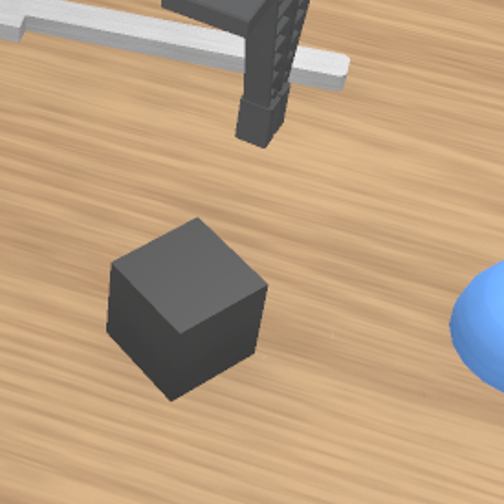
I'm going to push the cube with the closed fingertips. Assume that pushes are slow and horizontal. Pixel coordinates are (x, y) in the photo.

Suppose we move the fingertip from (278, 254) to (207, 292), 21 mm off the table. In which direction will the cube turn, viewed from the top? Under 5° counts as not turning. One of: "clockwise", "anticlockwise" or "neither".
neither

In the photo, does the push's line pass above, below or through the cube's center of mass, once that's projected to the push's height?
Through it

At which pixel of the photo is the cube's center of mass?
(184, 309)
